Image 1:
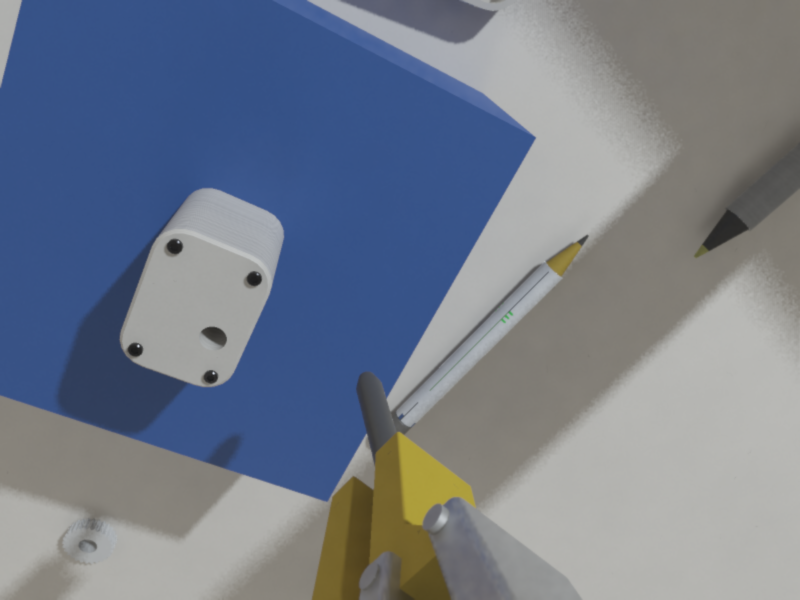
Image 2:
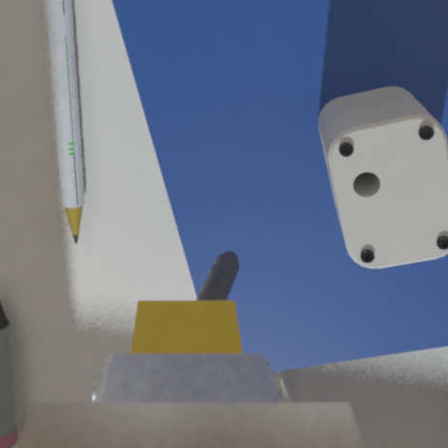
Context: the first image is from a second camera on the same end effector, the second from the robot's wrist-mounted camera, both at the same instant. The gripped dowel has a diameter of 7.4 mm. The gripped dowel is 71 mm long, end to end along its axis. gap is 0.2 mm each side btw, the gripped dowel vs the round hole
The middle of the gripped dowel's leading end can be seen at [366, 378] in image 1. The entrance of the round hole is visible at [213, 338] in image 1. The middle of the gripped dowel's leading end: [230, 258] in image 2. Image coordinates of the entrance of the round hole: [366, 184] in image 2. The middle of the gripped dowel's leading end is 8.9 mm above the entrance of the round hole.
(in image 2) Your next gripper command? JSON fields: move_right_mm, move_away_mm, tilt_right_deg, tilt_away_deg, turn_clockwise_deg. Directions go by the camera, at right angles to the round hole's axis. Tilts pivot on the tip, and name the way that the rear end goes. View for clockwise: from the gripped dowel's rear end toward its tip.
{"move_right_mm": 41.5, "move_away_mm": -15.1, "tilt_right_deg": 9, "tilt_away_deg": 0, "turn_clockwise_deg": 0}
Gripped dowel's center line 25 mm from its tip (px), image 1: [382, 437]
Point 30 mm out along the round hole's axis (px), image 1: [190, 398]
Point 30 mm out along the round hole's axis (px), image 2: [384, 227]
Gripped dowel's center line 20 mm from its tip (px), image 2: [214, 293]
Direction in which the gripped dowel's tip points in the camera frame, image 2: [0.27, -0.33, 0.90]
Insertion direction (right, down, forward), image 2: [0.12, -0.31, 0.94]
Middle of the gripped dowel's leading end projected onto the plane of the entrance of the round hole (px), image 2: [231, 244]
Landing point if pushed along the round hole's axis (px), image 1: [365, 361]
